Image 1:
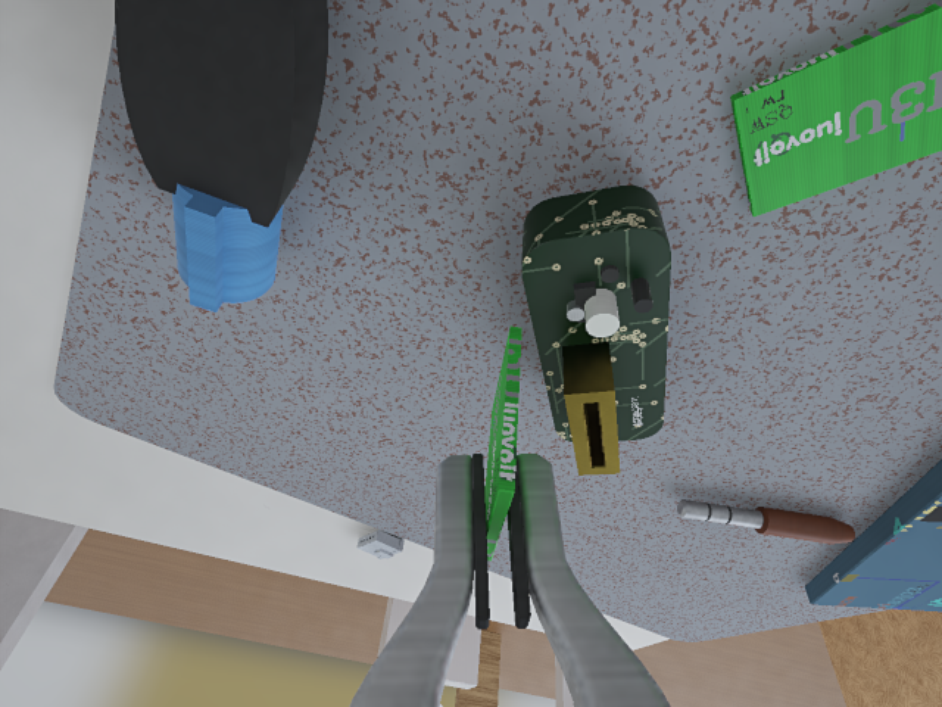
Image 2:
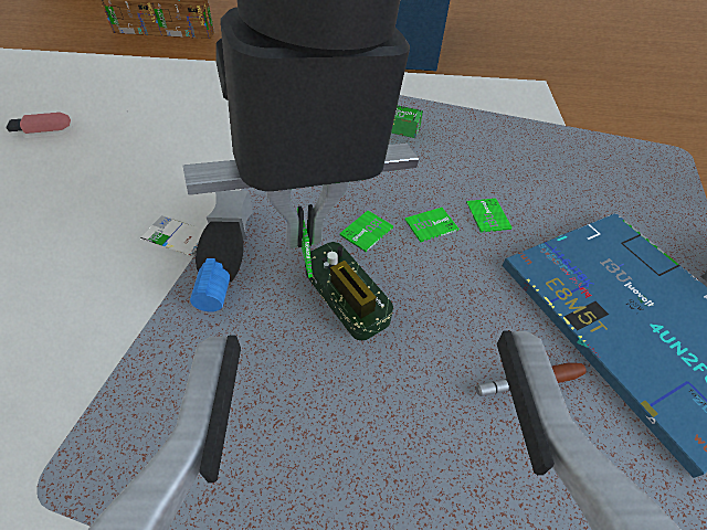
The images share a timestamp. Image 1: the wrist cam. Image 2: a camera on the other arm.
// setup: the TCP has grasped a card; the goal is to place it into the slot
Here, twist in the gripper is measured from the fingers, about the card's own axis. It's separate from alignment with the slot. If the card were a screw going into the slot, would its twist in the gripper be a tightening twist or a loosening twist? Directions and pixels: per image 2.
It would be a tightening twist of 6 degrees.
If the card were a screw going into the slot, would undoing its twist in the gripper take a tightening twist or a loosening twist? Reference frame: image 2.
It would take a loosening twist of 6 degrees.
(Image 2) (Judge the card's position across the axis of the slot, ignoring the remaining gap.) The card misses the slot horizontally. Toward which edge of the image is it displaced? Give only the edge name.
left
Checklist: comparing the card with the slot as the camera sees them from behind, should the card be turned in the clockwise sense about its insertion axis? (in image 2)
No
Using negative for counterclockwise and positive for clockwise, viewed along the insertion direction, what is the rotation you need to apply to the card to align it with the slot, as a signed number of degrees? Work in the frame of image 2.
-20°
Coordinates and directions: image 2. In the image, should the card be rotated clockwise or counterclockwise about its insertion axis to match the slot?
counterclockwise
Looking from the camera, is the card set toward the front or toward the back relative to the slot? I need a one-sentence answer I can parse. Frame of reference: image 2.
It is set toward the back.
